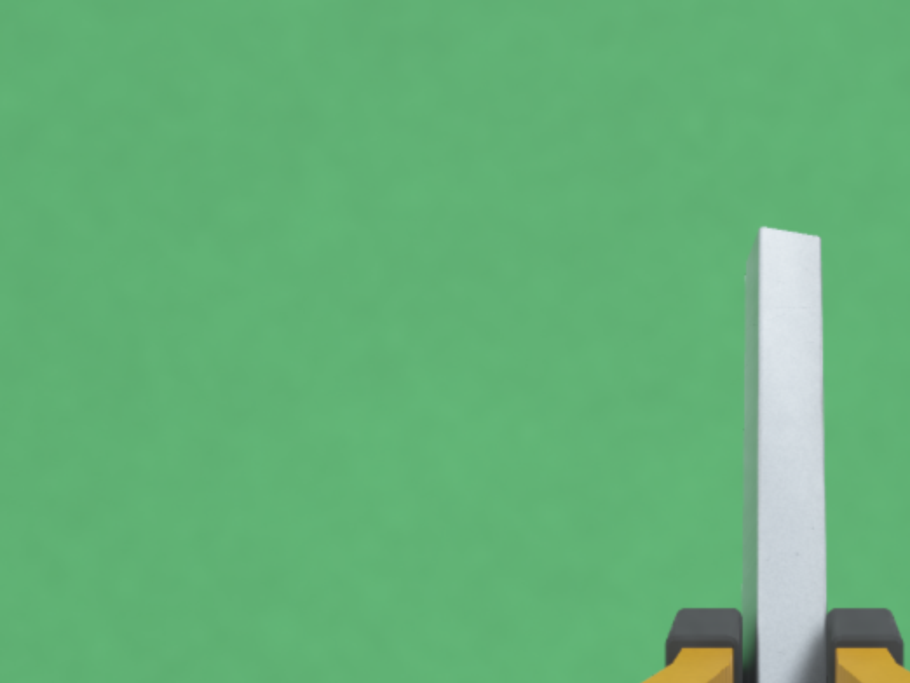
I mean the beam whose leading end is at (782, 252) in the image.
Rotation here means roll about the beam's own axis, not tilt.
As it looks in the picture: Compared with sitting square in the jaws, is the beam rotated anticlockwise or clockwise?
Clockwise

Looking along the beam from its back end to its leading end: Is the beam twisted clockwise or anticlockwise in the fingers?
Clockwise
